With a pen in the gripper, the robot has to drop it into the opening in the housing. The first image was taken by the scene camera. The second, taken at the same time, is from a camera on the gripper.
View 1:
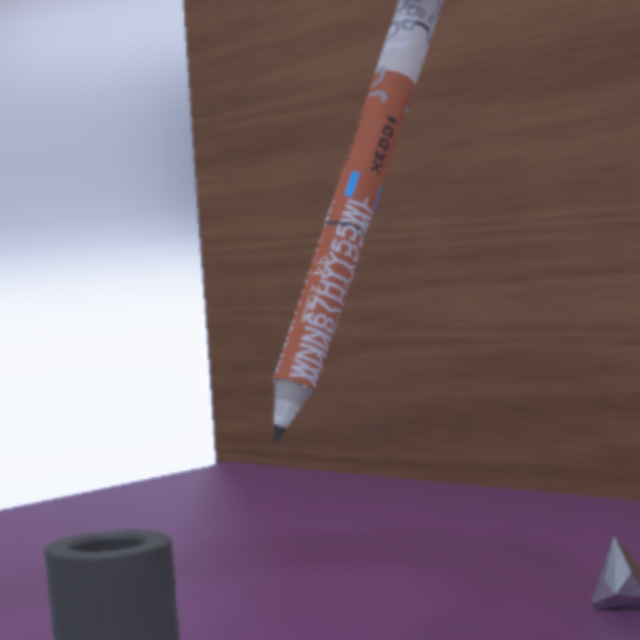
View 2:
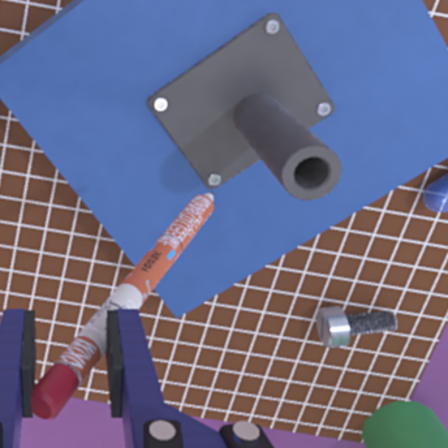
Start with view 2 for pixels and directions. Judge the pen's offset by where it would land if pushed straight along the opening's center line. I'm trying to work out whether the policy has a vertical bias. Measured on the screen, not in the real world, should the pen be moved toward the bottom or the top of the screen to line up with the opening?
Top
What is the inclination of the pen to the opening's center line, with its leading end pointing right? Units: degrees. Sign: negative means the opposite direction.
30
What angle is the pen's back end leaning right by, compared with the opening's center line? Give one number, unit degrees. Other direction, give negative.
-30
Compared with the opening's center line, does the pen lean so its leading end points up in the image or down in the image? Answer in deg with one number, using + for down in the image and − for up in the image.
-3
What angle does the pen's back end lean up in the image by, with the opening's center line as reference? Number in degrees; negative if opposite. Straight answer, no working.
-3
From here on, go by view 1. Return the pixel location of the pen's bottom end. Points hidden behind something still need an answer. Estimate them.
x=275, y=440
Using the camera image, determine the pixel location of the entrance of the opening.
x=107, y=542
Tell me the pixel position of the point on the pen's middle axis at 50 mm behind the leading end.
x=359, y=187
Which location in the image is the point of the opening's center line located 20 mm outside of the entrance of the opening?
x=97, y=425
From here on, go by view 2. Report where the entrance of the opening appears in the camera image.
x=311, y=173
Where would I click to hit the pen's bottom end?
x=212, y=193
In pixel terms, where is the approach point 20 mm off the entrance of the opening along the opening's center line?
x=332, y=195
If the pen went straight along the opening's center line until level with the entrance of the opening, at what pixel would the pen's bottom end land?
x=205, y=180
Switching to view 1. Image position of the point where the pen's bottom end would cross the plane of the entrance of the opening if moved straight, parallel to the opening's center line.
x=279, y=503
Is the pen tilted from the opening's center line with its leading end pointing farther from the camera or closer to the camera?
Closer
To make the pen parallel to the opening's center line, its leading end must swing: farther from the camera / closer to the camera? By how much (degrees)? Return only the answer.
Farther, 20 degrees
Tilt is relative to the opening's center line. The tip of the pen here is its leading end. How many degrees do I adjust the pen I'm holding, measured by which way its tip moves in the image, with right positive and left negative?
22°
